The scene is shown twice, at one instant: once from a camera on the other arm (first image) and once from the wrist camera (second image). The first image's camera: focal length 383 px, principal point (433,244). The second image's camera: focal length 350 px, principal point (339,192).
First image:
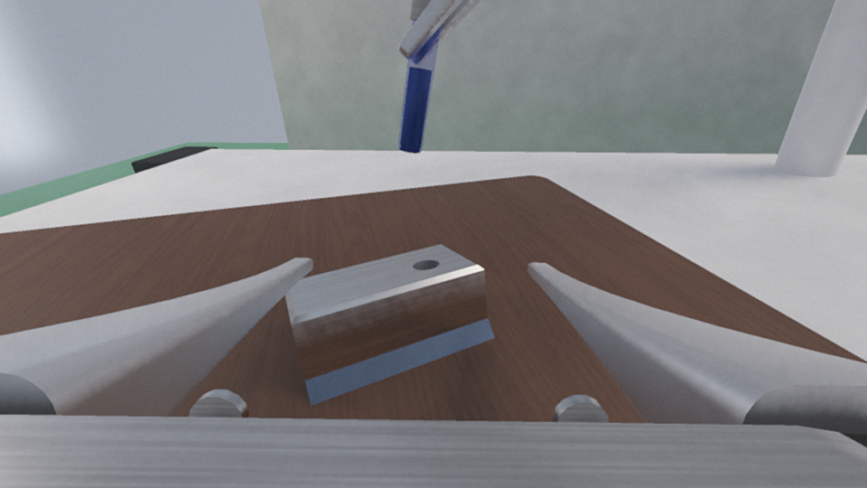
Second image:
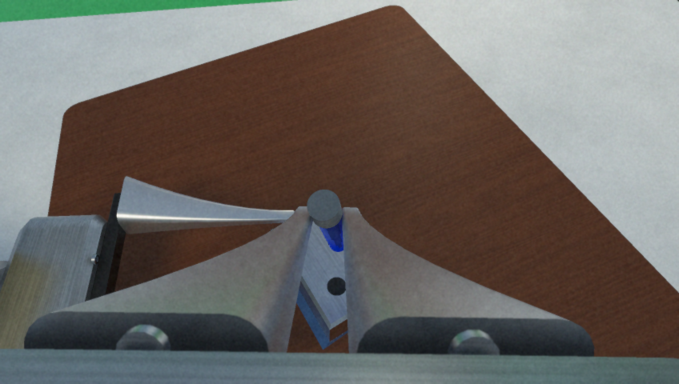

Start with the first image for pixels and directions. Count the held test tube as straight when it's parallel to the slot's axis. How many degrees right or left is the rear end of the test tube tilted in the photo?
15° right.

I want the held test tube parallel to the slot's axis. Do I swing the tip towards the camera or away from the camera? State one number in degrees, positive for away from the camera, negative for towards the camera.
-10

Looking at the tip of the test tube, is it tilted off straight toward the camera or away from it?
Away

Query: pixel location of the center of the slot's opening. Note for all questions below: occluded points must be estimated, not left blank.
(426,264)

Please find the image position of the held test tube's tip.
(409,150)

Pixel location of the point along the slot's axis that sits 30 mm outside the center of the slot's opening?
(417,191)

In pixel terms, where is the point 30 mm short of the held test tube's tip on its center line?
(421,60)

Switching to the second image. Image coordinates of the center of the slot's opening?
(336,286)

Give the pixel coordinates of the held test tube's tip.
(338,242)

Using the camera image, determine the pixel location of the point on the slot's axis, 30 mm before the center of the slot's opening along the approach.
(337,260)

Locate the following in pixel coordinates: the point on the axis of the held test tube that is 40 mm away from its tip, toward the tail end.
(327,214)

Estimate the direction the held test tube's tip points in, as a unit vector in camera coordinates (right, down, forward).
[0.10, 0.38, 0.92]

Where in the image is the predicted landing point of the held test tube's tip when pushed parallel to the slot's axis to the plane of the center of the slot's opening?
(336,284)

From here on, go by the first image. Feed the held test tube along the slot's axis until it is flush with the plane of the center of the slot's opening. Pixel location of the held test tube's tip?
(424,265)
